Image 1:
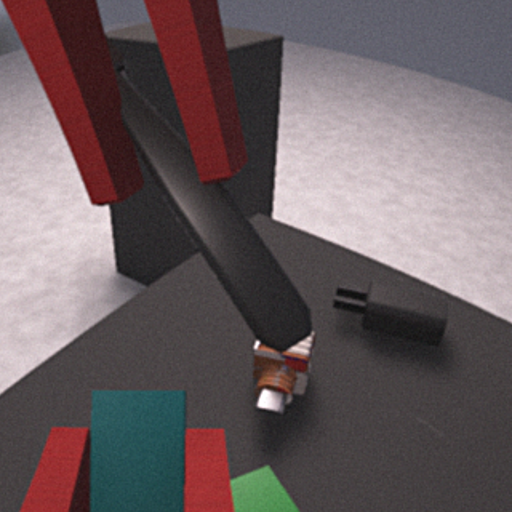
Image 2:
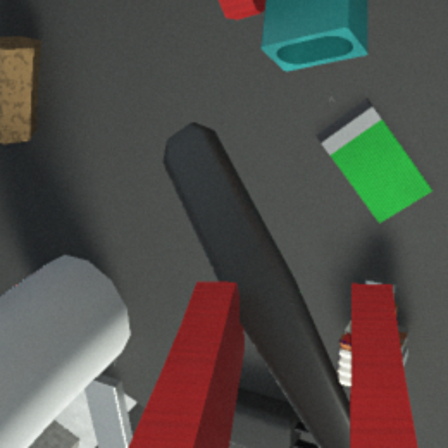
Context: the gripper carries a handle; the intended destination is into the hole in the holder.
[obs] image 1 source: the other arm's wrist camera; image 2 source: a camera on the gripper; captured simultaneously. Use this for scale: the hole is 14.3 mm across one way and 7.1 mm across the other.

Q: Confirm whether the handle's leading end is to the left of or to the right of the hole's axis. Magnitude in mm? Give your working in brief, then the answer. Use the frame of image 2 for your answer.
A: Leading end at [182, 134], hole at [314, 50]
Gap along the axis ≈ 10.3 mm
Pushed straight in, it lands at [188, 88]
Its miss has a component of 121.3 px to the left
Scale that way ≈ 5.26 px/mm
Offset = 121.3 / 5.26 = 23.1 mm
Answer: left, 23.1 mm

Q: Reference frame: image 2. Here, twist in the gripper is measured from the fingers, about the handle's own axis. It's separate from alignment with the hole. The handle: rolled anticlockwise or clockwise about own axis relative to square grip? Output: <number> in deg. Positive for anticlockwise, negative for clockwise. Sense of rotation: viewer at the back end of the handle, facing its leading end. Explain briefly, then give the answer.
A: Across its leading end, its midline runs from [167, 144] to [197, 123]
Square in the fingers, that would run from [165, 141] to [198, 126]
So it's rolled about 17° anticlockwise
Answer: 17

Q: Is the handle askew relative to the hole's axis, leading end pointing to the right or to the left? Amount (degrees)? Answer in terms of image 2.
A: left, 27 degrees

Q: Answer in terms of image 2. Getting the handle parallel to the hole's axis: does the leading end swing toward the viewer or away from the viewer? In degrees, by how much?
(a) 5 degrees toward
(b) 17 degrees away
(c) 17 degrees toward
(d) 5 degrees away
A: c

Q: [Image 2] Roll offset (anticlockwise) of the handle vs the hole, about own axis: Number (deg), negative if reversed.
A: -9

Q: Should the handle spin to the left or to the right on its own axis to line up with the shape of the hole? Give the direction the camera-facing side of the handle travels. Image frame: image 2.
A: left

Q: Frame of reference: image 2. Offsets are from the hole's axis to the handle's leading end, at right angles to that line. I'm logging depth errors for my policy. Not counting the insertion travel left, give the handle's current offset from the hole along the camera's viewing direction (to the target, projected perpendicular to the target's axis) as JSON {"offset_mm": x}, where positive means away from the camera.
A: {"offset_mm": 18.7}
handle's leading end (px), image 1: [296, 343]
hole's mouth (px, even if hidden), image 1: [140, 393]
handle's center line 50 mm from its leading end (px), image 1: [165, 153]
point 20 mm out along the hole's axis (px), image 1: [143, 289]
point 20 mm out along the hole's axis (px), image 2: [308, 153]
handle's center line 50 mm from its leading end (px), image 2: [295, 354]
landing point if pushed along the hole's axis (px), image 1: [297, 396]
